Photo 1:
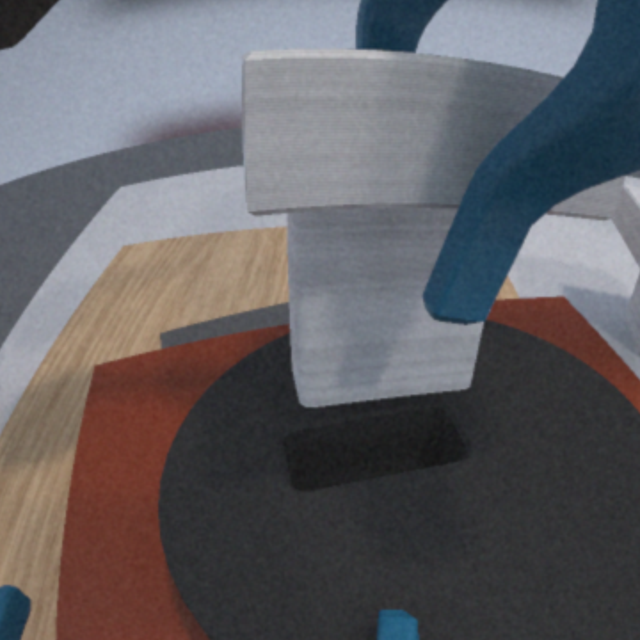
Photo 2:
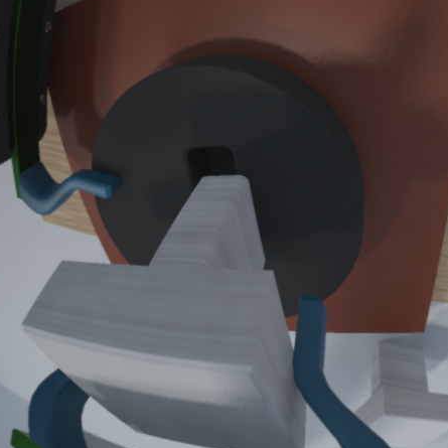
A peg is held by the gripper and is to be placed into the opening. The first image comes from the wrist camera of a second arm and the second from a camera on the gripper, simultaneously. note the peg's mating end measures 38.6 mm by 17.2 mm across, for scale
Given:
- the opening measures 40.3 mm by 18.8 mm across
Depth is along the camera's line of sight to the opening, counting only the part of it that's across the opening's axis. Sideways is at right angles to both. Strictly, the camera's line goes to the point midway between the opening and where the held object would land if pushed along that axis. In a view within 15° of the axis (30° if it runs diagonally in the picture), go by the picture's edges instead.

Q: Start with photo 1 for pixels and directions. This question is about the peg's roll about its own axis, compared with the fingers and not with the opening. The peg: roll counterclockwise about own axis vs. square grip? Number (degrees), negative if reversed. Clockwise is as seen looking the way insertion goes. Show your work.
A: Across its tip, its midline runs from [295, 384] to [460, 366]
Square in the fingers, that would run from [296, 386] to [459, 364]
So it's rolled about 2° clockwise
Answer: -2
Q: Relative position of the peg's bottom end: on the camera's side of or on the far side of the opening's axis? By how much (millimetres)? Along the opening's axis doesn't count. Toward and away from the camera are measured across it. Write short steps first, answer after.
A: Photo 1: tip at [381, 374], opening at [374, 442]
Photo 2: tip at [234, 224], opening at [217, 197]
Let g be the gap along the axis, d the offset away from photo 1's camera, and s the offset to the right in photo 1
s ≈ 1.3 mm
In photo 1 it looks 15.4 mm out along the axis: 0.7 g + 0.72 d - 0.01 s = 15.4
In photo 2 it looks 4.1 mm out along the axis: 0.62 g - 0.35 d + 0.7 s = 4.1
Solving: g = 11.1 mm, d = 10.6 mm
Answer: 10.6 mm to the far side
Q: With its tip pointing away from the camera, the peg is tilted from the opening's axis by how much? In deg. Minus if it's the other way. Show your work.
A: If it were straight, the peg would be seen about 52° from end-on
It's seen about 54° from end-on
Its tail end leans 54 - 52 = 2° away from the camera, so its tip points towards the camera
Answer: -2
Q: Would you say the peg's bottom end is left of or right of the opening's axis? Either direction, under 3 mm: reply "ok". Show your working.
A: Tip at [381, 374], opening at [374, 442]
Gap along the axis ≈ 11.2 mm
Pushed straight in, it lands at [380, 410]
Its miss has a component of 5.4 px right
Scale that way ≈ 4.3 px/mm
Offset = 5.4 / 4.3 = 1.3 mm
Answer: ok
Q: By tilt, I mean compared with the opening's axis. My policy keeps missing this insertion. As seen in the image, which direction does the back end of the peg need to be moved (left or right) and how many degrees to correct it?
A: Left, 2 degrees
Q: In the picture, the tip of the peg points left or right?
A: left
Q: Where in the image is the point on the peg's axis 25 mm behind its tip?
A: [389, 273]
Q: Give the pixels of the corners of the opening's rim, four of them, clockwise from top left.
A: [281, 430], [444, 401], [472, 455], [293, 491]
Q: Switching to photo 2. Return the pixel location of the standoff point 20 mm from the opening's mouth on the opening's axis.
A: [196, 229]
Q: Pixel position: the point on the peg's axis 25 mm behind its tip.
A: [213, 276]
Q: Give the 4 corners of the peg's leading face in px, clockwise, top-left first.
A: [198, 176], [247, 174], [266, 264], [224, 263]
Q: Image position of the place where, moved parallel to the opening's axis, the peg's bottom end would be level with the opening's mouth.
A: [243, 207]
